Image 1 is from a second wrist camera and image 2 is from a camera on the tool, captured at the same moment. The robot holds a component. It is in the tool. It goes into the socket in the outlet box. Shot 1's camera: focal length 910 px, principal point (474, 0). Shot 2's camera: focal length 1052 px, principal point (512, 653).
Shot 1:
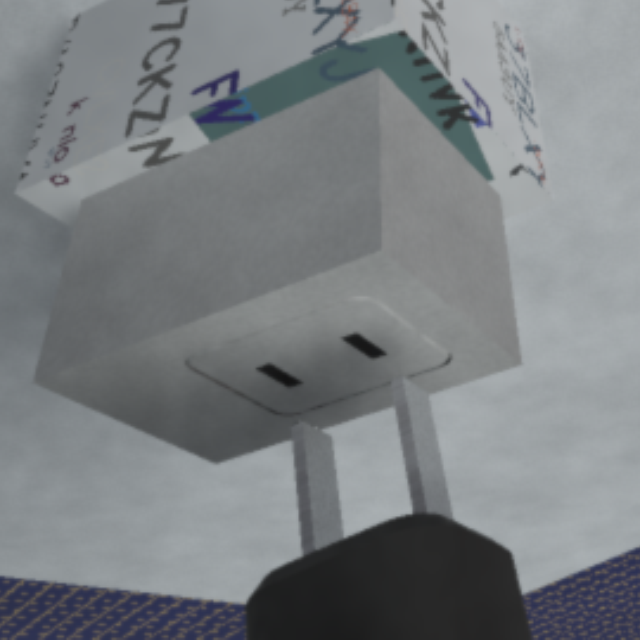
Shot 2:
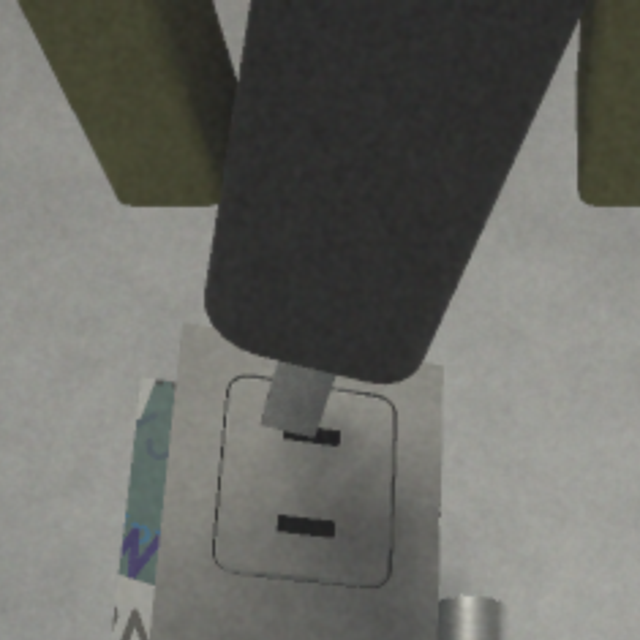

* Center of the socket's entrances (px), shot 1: (321, 361)
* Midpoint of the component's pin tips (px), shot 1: (359, 406)
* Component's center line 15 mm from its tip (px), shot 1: (380, 552)
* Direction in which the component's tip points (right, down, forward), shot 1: [-0.23, -0.66, 0.71]
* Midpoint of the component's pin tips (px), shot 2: (293, 385)
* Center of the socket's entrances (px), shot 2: (309, 480)
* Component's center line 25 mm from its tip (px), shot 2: (337, 233)
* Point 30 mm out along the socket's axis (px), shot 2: (345, 354)
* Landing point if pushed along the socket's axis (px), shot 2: (285, 420)
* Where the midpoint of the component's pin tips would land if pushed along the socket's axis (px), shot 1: (360, 331)

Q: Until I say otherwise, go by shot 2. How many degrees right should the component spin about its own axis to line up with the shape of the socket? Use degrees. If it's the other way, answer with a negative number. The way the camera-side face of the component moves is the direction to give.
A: 3

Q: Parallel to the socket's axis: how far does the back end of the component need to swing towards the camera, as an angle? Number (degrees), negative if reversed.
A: 8

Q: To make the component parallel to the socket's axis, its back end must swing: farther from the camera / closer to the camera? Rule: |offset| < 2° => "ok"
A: Closer

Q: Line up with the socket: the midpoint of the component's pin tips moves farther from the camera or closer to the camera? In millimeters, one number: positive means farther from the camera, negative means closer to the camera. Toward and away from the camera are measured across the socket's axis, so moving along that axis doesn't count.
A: -7.3

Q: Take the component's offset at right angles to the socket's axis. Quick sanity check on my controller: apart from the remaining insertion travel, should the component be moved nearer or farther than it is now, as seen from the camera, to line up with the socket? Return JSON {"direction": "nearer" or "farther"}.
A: {"direction": "nearer"}

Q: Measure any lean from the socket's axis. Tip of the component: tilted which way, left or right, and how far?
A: 3° to the left

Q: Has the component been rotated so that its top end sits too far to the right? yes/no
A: yes

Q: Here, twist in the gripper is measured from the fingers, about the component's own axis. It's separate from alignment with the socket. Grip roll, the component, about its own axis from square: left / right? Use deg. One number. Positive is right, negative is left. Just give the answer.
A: -1

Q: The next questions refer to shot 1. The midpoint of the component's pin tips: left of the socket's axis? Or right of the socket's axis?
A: Right

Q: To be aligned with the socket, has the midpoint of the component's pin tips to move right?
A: No
